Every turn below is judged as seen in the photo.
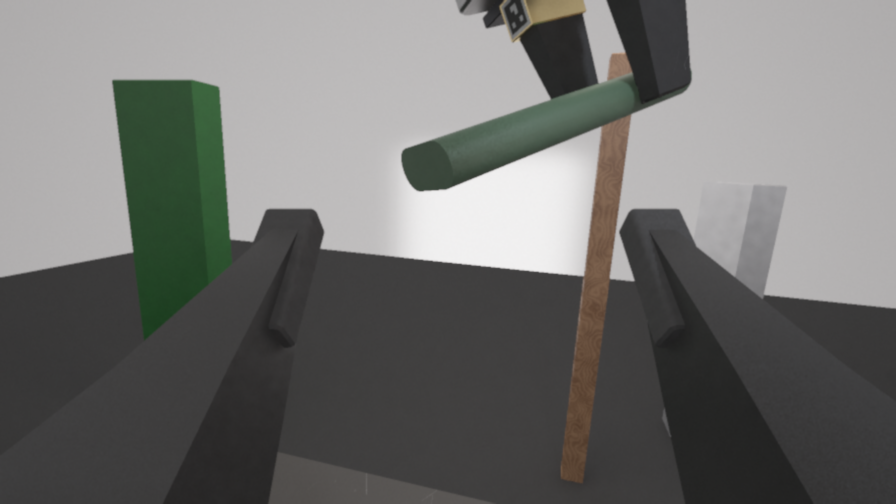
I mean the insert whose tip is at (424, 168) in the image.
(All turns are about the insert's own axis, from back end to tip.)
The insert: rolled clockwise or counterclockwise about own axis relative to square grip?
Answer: Clockwise
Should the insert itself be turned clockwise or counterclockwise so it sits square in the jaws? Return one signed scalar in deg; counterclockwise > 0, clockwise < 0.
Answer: 8.0
